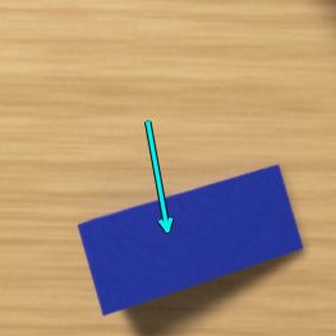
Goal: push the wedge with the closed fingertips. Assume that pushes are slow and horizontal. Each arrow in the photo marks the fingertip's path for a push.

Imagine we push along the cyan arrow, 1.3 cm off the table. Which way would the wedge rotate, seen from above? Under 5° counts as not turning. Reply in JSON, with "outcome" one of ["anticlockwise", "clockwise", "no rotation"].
{"outcome": "no rotation"}
